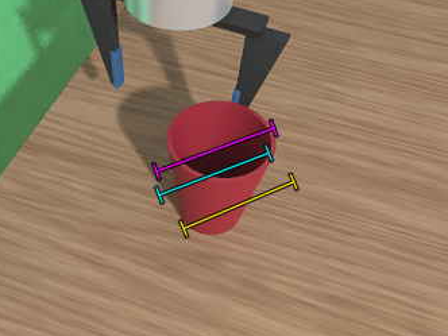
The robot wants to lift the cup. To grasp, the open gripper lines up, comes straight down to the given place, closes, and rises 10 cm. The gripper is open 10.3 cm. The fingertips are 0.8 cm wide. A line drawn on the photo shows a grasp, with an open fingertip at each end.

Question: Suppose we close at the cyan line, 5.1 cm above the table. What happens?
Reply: It's held firmly, and lifts cleanly.
